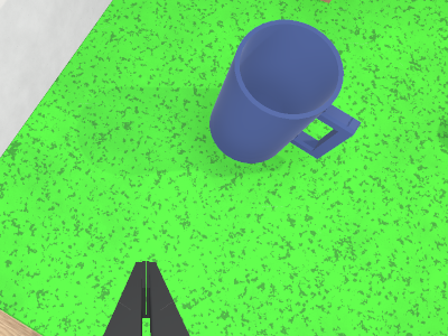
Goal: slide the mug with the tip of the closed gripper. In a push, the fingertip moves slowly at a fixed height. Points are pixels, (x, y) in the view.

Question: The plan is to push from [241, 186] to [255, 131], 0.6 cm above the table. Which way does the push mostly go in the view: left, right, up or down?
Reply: up

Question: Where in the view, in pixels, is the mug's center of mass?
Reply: [268, 109]

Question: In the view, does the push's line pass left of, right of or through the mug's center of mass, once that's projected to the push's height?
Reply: Through it

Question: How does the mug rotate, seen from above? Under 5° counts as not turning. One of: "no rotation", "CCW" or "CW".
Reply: no rotation
